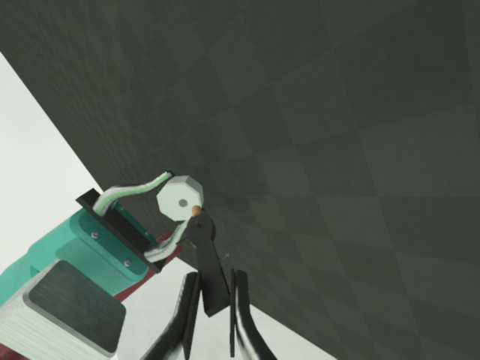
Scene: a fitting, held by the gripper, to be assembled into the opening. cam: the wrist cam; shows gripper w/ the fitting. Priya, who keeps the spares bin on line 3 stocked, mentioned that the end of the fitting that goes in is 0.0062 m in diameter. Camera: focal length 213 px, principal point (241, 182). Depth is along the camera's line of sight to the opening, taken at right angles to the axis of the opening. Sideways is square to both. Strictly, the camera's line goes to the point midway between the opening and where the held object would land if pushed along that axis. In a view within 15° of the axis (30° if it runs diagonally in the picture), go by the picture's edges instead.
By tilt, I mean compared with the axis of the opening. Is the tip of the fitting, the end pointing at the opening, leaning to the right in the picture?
No

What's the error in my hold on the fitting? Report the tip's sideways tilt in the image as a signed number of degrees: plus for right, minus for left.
-13°

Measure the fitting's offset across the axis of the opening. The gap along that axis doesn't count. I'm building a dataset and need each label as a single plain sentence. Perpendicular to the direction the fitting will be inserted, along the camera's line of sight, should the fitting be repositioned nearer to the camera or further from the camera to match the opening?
It should be repositioned further from the camera.

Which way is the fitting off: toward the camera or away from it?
Toward the camera, 13.4 mm.

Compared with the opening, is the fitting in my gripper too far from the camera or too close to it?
It's too close to the camera.

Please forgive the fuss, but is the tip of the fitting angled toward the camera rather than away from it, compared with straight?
No

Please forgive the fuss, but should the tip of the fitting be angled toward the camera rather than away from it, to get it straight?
Yes

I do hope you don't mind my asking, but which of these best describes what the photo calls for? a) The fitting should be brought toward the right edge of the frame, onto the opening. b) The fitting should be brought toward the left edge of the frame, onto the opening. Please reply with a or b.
b

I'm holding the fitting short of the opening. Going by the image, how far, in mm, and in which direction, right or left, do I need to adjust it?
10.0 mm, left

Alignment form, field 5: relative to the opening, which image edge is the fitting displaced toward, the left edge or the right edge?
Right edge
